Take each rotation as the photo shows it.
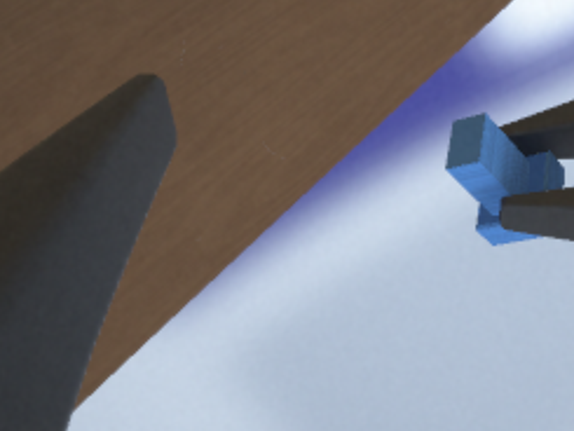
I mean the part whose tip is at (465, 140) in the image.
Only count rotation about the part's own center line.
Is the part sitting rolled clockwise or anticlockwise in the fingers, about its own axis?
clockwise
